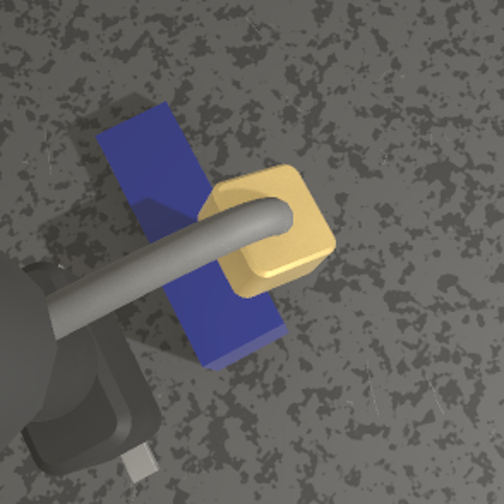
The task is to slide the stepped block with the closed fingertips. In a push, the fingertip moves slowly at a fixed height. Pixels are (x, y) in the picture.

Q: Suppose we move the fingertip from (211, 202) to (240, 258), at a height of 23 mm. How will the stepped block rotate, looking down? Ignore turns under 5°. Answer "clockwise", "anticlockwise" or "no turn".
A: clockwise
